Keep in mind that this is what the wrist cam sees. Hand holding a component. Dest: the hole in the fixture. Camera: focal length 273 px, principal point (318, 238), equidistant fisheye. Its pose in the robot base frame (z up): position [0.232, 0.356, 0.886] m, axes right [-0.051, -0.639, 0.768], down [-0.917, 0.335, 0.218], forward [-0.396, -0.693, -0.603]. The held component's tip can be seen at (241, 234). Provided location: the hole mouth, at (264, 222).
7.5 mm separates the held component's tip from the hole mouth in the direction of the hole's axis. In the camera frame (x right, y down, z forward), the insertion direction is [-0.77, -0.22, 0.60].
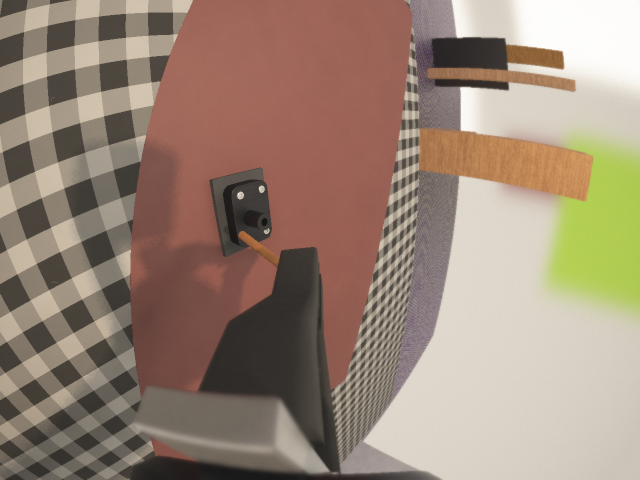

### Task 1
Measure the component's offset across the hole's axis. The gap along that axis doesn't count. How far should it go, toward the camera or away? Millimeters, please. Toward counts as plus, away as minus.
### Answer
-18.4 mm
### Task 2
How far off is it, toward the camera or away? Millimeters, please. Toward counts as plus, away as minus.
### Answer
+18.4 mm
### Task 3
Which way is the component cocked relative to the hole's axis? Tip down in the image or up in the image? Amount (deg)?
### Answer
up, 12 degrees
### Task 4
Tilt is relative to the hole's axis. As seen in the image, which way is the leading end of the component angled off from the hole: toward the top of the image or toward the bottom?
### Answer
top
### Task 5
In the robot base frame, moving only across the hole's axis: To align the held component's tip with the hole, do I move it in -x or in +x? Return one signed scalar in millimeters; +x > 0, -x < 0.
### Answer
-1.5
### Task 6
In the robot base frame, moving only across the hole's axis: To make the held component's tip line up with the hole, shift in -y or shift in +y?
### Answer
-y
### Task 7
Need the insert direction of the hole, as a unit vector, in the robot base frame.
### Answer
[0.00, 0.00, -1.00]
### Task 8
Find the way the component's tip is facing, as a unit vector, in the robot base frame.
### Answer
[0.19, -0.08, -0.98]
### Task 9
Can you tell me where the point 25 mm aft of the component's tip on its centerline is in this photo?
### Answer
(272, 258)
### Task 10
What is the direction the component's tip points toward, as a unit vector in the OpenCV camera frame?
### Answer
[-0.71, -0.41, 0.57]
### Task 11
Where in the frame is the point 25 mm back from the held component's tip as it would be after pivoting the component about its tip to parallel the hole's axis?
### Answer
(275, 247)
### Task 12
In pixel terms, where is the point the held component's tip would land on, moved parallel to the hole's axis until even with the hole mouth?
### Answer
(233, 231)
